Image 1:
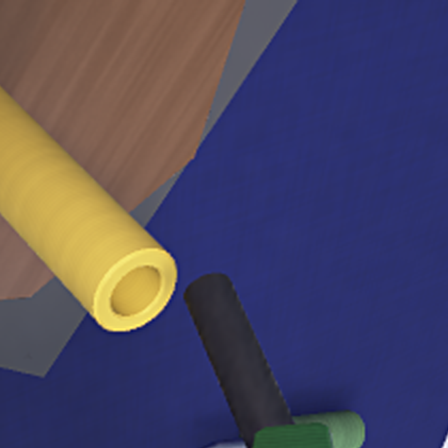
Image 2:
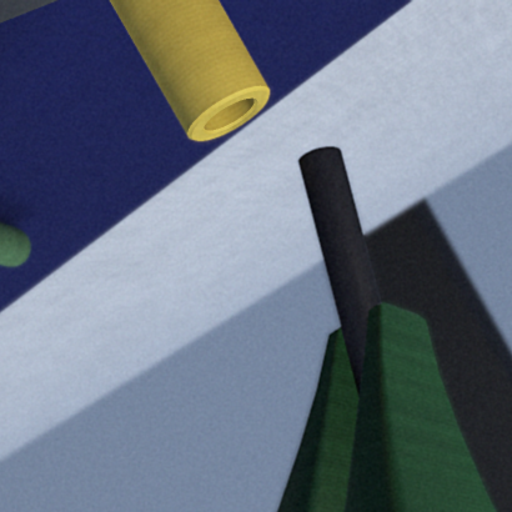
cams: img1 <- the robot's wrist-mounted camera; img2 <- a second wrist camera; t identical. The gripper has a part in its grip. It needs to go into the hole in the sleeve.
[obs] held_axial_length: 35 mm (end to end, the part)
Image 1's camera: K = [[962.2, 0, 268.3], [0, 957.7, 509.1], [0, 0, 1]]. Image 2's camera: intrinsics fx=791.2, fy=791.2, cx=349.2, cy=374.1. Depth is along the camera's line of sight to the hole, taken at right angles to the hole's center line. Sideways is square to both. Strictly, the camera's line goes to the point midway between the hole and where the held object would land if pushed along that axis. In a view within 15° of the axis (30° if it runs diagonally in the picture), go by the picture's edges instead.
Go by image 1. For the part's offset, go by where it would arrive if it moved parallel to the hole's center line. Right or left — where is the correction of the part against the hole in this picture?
Left
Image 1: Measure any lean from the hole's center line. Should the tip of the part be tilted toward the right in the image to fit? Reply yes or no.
no
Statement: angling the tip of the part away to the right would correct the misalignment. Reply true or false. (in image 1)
false
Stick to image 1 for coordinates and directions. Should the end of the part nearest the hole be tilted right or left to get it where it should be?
left
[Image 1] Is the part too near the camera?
Yes
